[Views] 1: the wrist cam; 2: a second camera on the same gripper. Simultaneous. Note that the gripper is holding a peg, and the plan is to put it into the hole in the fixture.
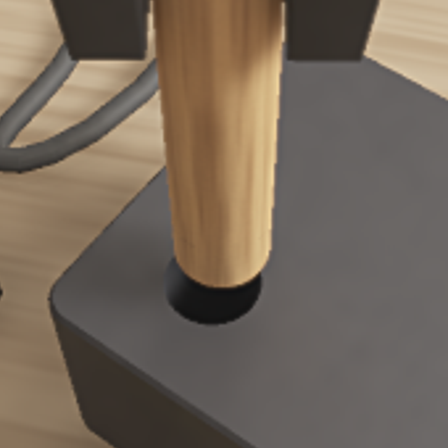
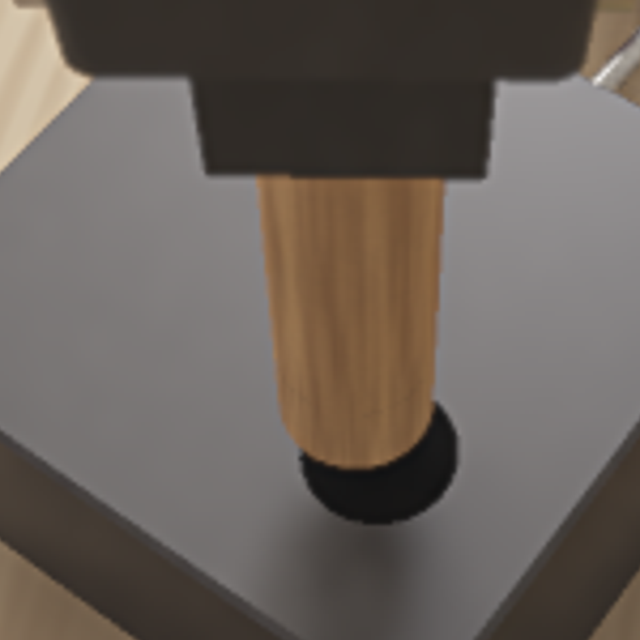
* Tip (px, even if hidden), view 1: (221, 249)
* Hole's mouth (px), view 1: (212, 281)
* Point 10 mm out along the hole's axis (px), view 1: (211, 243)
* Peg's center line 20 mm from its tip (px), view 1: (220, 171)
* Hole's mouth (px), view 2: (379, 452)
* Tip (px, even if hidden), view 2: (356, 407)
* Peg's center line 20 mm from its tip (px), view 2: (353, 279)
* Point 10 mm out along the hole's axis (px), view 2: (372, 397)
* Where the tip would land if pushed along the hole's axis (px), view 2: (360, 438)
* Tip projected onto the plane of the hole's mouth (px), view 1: (222, 271)
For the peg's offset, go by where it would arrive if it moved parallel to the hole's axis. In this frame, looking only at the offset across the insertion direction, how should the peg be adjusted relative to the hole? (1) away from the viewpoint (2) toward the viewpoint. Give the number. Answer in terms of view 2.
2
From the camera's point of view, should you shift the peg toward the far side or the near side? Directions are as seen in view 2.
The near side
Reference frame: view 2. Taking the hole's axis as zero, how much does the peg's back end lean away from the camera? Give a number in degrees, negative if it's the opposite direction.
-1
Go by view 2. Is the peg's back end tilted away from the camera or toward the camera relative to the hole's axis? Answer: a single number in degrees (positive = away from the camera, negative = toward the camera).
-1
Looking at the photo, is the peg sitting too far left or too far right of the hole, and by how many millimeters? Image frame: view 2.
Too far left, 1.5 mm
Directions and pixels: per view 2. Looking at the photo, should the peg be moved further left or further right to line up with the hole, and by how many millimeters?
Further right, 1.5 mm
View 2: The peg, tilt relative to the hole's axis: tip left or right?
Left
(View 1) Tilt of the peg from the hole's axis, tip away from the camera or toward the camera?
Away
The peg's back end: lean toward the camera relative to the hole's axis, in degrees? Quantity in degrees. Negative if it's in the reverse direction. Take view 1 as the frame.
+4
